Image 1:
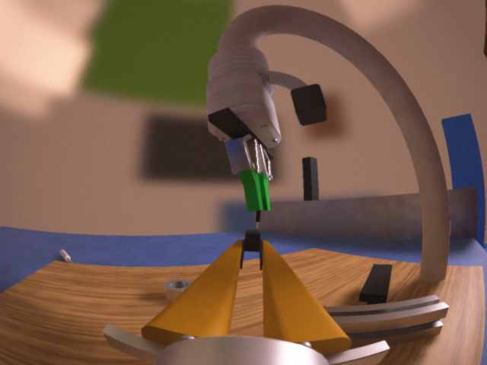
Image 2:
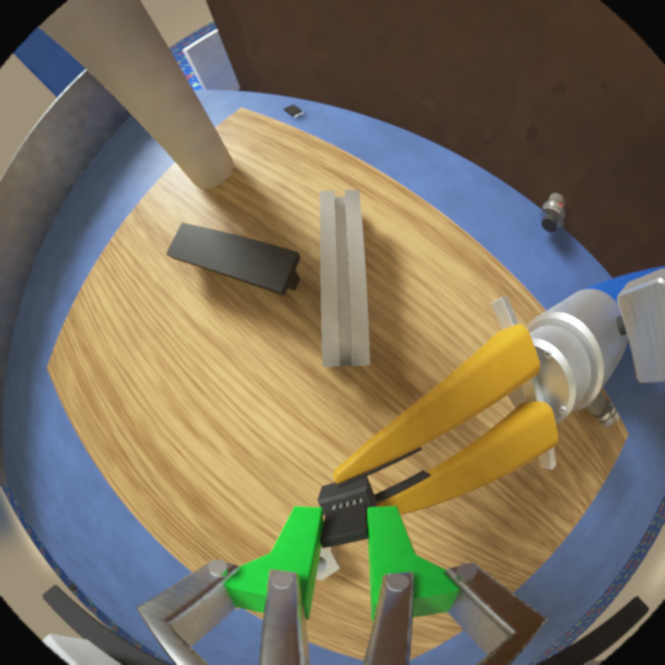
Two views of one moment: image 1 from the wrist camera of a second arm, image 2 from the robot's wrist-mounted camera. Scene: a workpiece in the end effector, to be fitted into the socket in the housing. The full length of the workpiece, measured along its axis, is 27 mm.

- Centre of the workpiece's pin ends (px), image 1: [256, 229]
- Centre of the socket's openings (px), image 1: [254, 231]
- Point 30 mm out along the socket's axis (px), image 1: [256, 196]
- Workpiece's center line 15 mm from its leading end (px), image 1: [258, 211]
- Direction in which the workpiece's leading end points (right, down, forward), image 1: [-0.10, 0.99, -0.12]
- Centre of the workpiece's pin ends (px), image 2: [347, 503]
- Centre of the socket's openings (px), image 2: [345, 505]
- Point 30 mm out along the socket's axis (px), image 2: [341, 550]
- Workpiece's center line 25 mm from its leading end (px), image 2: [343, 537]
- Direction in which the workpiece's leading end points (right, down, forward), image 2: [0.09, 0.20, 0.97]
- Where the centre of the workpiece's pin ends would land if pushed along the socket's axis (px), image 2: [348, 500]
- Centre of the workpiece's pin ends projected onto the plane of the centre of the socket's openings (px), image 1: [256, 231]
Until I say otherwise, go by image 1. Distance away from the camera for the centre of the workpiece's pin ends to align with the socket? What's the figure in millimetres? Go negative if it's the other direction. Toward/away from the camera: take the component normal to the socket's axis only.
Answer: 2
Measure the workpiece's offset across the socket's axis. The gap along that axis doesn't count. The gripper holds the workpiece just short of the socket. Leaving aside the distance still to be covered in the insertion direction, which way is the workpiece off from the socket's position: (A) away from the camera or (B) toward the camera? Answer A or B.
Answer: B
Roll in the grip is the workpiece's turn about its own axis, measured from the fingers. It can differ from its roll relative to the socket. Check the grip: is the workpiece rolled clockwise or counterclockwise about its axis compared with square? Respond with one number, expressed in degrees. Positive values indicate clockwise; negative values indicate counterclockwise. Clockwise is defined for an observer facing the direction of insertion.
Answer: -16.8
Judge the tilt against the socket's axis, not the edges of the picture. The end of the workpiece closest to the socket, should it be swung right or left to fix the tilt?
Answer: It should be swung right.
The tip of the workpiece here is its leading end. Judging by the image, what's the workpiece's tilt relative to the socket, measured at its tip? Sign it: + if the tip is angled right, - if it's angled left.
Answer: -2.6°
